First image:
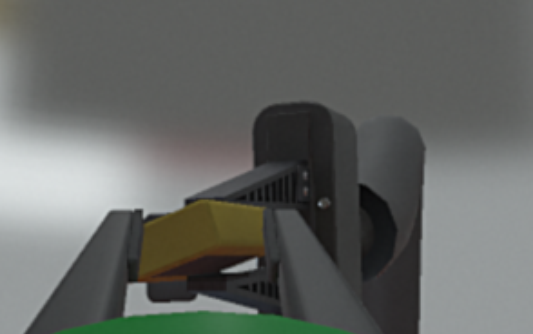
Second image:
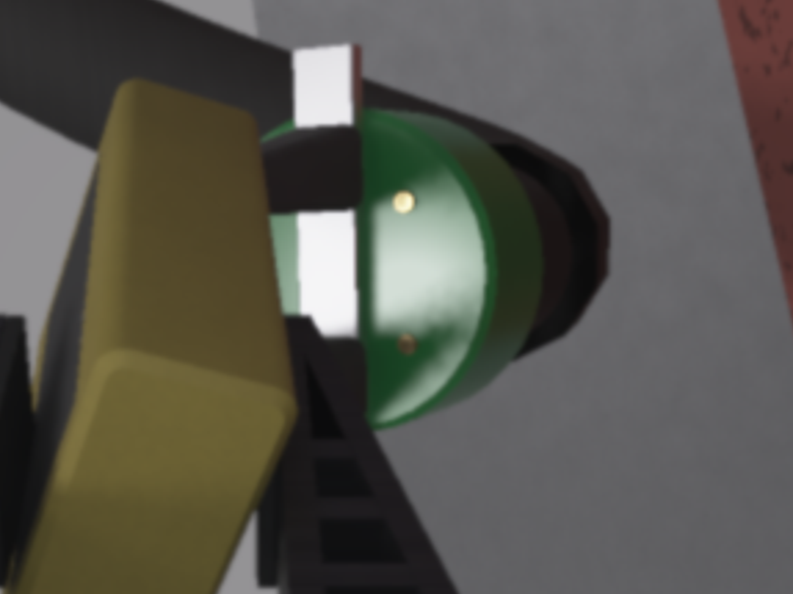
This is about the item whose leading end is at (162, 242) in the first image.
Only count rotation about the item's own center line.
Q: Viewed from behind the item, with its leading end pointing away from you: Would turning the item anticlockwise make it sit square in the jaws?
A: Yes
